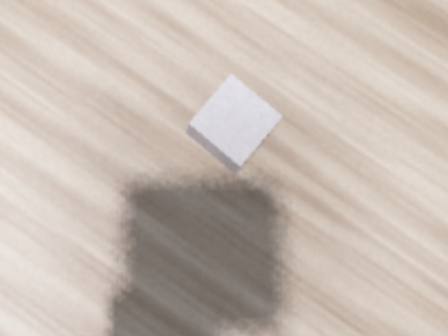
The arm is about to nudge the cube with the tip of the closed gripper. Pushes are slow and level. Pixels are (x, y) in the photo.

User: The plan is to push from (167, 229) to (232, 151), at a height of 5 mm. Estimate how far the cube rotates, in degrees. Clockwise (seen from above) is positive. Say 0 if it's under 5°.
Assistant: -42
